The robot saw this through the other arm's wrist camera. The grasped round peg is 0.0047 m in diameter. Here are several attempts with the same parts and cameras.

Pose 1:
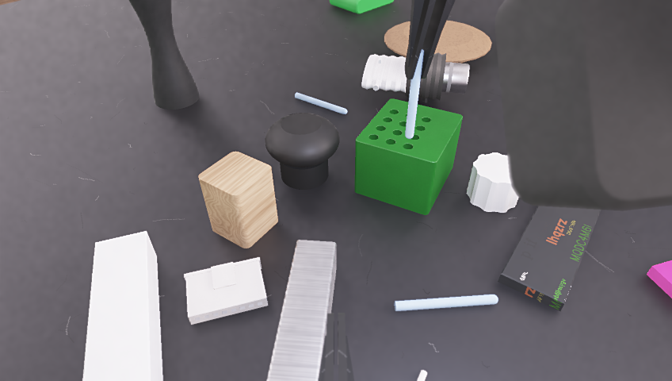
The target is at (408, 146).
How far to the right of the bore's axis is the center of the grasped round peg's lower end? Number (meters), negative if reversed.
0.0000

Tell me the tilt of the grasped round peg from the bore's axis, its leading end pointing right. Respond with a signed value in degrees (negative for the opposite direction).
0

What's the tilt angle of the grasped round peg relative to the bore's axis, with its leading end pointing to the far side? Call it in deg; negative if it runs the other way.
0

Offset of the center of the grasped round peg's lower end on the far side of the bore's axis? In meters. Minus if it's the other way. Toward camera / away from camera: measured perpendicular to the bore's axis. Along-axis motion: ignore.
0.0000

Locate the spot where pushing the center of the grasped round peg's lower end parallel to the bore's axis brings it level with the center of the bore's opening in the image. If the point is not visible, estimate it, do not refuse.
(408, 146)

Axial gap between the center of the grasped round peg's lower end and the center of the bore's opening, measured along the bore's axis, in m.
0.0055 m

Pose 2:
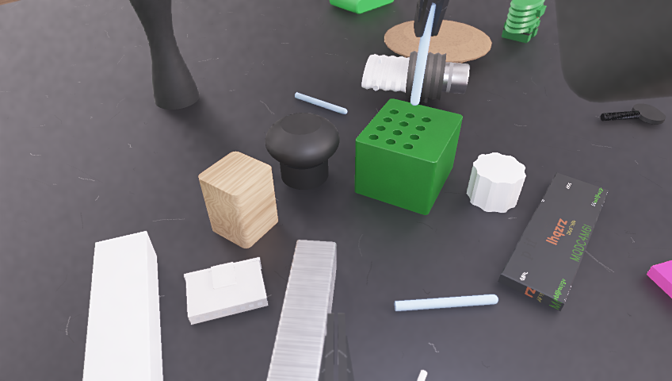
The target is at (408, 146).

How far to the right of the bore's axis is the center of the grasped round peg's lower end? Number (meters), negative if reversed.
0.0007

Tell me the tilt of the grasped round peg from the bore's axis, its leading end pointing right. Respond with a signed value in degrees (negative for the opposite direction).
-2

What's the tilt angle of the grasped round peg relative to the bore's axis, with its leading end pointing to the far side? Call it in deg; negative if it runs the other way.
-3

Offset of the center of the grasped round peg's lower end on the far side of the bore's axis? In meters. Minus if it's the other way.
-0.0020

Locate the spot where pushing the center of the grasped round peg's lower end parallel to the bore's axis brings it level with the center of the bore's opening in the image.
(409, 148)

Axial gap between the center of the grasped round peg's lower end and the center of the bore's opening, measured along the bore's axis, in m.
0.0274 m

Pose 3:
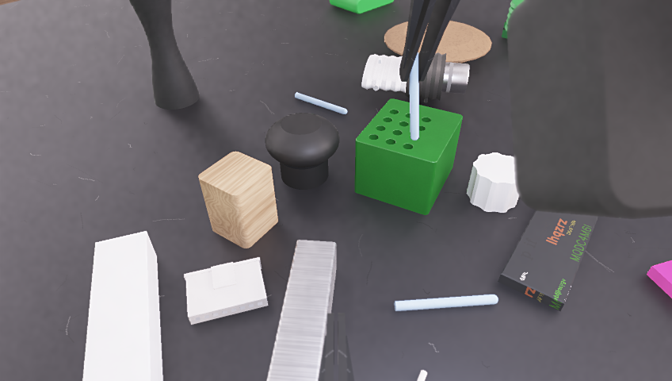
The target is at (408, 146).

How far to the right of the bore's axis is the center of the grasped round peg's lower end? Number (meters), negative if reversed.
0.0032

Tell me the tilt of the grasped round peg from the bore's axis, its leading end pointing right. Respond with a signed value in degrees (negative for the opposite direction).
6

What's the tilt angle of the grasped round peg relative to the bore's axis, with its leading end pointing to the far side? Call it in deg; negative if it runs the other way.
1

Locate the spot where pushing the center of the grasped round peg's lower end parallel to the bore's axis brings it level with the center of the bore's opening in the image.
(413, 146)

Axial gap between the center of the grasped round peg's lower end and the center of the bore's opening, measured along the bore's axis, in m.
0.0047 m

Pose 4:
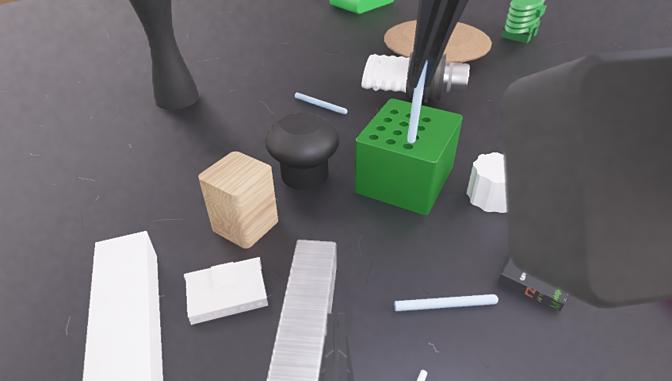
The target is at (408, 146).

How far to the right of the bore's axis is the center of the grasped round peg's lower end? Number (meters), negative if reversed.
0.0013

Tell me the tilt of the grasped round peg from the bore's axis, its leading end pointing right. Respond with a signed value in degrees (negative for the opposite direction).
-1

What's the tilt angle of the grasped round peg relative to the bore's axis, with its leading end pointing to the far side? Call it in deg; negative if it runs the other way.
4

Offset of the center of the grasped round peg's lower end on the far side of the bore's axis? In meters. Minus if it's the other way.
0.0024

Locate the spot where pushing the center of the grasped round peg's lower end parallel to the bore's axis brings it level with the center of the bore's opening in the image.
(410, 144)

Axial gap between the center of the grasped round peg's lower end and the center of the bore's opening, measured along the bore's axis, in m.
0.0011 m

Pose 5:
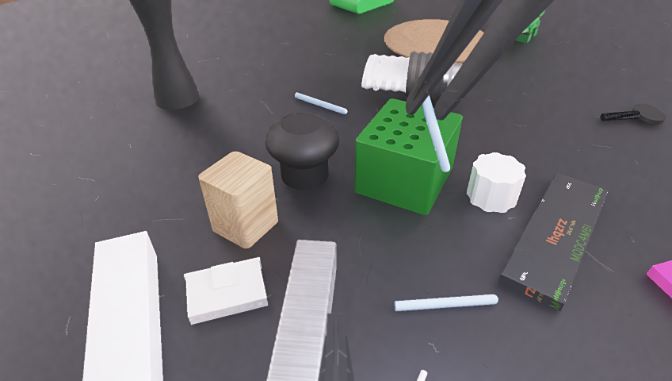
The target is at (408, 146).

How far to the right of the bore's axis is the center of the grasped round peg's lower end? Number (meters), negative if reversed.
0.0222

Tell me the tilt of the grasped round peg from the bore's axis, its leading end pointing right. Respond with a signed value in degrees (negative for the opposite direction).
20

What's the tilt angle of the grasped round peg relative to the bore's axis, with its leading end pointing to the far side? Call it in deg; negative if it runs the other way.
8

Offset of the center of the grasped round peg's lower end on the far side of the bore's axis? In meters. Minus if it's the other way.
-0.0182

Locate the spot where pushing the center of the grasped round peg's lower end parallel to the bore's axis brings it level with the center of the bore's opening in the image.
(446, 171)

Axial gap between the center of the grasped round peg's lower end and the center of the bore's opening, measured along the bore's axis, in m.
0.0003 m
